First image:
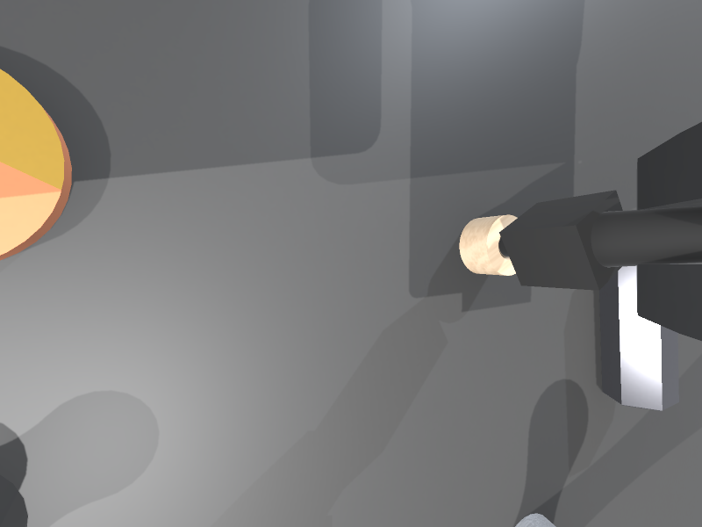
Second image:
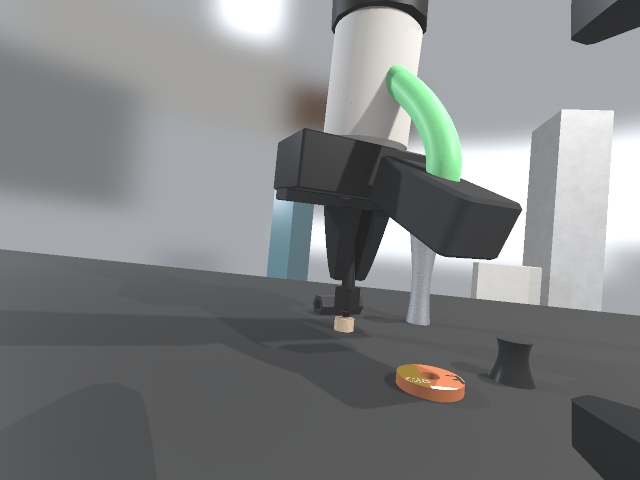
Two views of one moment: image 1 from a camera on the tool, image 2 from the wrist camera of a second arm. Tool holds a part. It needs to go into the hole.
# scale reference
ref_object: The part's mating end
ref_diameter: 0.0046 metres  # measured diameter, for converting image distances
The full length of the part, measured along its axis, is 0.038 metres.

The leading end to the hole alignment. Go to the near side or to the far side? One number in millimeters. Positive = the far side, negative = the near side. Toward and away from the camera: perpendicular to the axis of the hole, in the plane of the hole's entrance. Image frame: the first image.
1.7
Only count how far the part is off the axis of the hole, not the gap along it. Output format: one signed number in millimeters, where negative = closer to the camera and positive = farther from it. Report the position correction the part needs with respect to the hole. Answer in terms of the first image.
1.7
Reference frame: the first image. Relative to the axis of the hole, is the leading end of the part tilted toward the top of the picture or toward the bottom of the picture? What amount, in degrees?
Down, 1.4°
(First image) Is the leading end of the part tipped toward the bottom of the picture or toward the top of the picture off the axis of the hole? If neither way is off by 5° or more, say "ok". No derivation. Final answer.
ok
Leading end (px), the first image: (507, 244)
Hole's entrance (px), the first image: (508, 245)
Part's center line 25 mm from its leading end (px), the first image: (665, 236)
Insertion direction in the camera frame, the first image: [-0.45, -0.02, 0.89]
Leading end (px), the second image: (346, 316)
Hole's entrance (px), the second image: (344, 317)
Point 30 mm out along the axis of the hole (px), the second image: (348, 268)
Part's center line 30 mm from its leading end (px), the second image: (349, 267)
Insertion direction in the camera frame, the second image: [-0.09, 1.00, -0.03]
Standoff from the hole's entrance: 1.1 mm
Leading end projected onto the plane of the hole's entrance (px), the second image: (345, 318)
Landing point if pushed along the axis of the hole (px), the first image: (502, 244)
